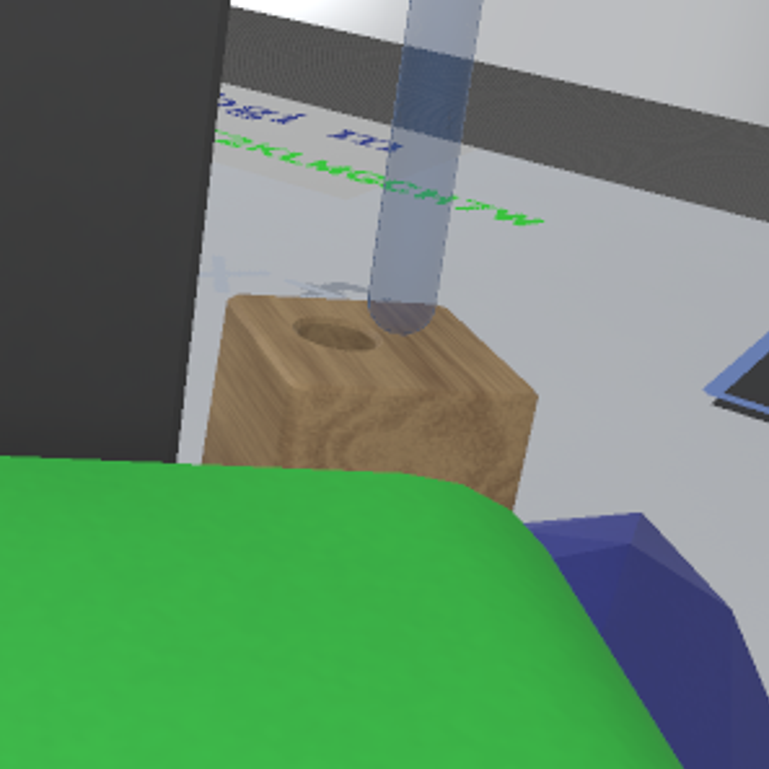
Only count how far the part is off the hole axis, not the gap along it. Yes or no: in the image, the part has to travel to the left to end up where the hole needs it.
Yes
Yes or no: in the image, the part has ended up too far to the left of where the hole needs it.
No
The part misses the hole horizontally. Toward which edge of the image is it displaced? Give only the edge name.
right
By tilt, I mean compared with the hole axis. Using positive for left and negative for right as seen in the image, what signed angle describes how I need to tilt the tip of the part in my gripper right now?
2.2°
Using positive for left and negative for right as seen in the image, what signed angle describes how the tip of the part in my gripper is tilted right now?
-2.2°
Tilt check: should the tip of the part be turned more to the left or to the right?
left
